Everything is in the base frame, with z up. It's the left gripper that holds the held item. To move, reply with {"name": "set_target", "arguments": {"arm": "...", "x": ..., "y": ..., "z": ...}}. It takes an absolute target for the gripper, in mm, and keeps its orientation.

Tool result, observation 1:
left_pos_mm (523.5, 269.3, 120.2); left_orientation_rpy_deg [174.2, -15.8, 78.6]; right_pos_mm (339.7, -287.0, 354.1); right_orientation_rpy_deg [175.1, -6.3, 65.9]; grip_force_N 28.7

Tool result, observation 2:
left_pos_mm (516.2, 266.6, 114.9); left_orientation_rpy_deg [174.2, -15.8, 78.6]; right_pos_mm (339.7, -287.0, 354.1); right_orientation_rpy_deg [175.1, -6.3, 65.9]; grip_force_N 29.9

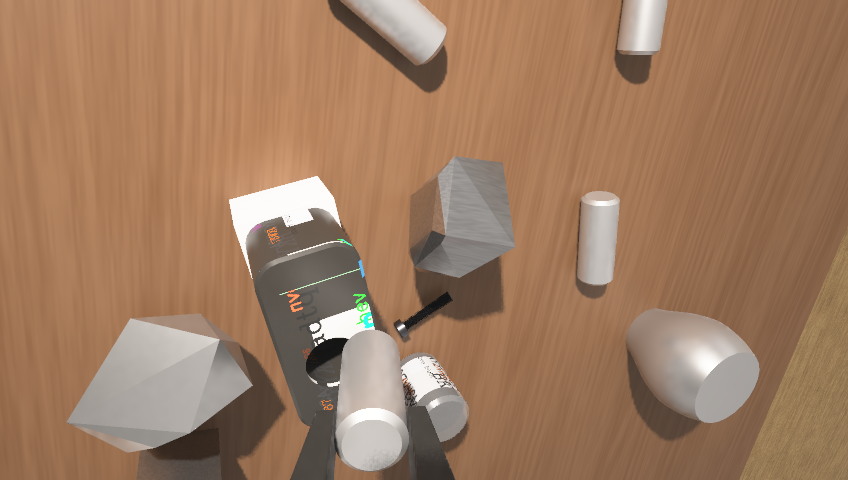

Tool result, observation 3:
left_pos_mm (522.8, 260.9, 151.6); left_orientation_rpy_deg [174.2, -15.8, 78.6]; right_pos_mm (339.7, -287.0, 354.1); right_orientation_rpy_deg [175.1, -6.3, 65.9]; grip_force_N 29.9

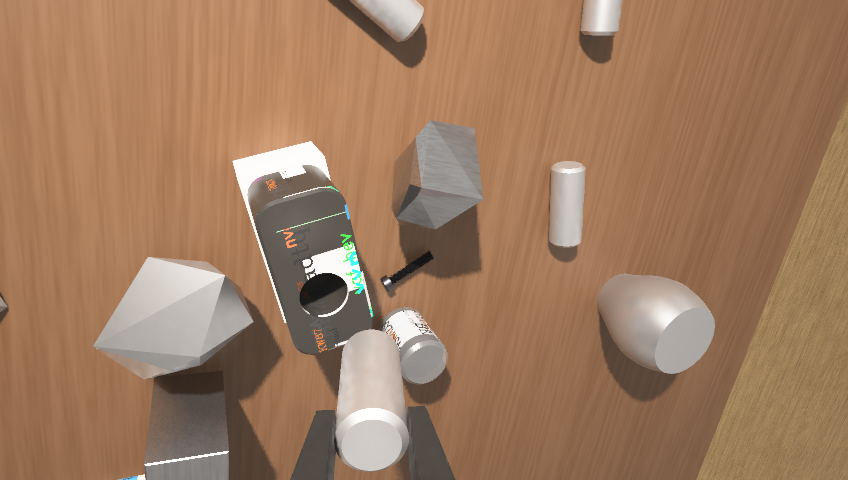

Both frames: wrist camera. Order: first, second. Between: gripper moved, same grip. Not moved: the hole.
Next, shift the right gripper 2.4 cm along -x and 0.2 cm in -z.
{"name": "set_target", "arguments": {"arm": "right", "x": 315.7, "y": -287.0, "z": 352.1}}
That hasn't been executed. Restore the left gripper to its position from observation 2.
{"name": "set_target", "arguments": {"arm": "left", "x": 516.2, "y": 266.6, "z": 114.9}}
